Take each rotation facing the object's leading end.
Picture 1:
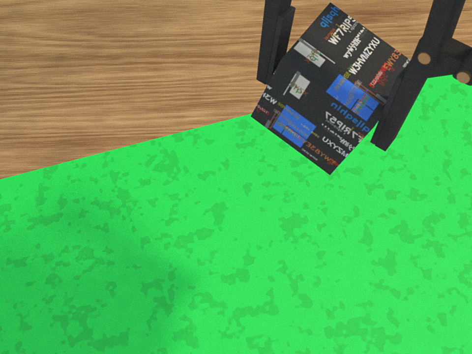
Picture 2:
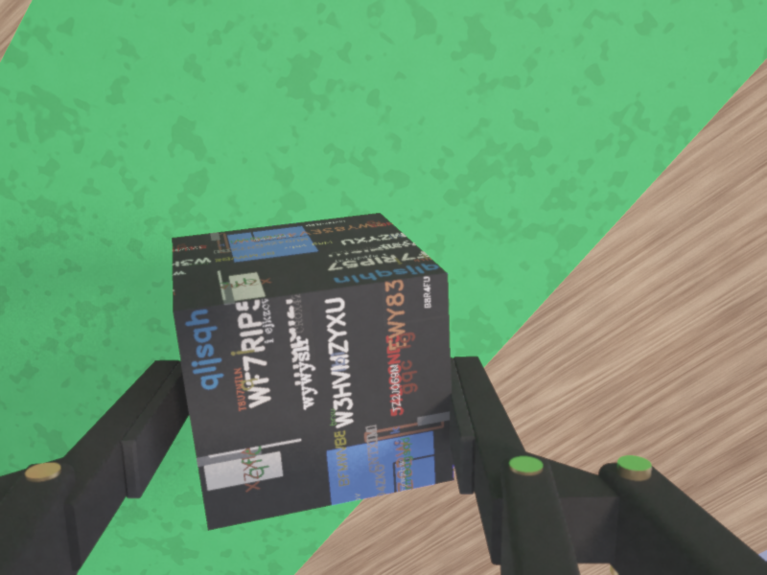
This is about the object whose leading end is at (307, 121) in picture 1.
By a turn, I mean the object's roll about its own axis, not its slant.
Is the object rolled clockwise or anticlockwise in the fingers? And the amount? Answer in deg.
Clockwise, 14°

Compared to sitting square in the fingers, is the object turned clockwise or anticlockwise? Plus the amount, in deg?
Clockwise, 14°
